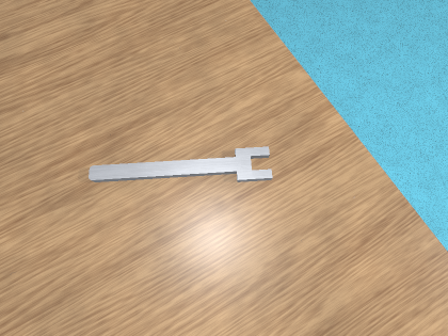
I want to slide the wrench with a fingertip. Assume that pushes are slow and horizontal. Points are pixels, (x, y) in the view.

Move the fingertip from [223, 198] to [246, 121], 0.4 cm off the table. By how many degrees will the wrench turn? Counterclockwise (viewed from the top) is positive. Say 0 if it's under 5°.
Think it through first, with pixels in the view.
In the view, it goes mostly up.
The center of mass is at [189, 168].
The push's line passes right of the center of mass.
Pushing up, right of the center of mass, turns it counterclockwise.
Answer: 35
